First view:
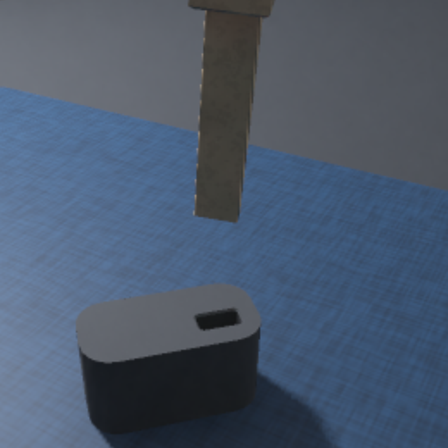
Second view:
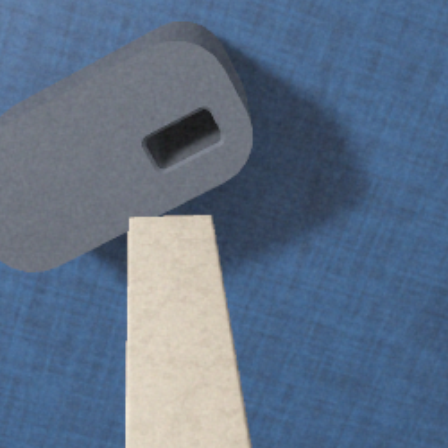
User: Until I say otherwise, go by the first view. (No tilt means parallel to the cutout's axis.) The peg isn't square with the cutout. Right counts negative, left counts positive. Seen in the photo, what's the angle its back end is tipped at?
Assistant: -3°
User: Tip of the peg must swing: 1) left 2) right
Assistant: 2
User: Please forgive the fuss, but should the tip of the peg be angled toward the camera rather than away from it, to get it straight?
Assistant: Yes
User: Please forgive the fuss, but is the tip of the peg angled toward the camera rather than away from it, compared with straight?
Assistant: No
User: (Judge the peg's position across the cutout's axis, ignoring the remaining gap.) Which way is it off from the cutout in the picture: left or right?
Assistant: Left
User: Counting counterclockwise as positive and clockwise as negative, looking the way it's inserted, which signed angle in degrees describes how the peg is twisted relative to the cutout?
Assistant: -28°
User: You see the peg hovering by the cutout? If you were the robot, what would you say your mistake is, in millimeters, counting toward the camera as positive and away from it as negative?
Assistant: +4 mm
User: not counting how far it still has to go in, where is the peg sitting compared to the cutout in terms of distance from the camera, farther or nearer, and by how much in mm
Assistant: nearer, 4 mm
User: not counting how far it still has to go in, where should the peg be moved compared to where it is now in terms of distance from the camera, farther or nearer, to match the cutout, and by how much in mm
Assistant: farther, 4 mm
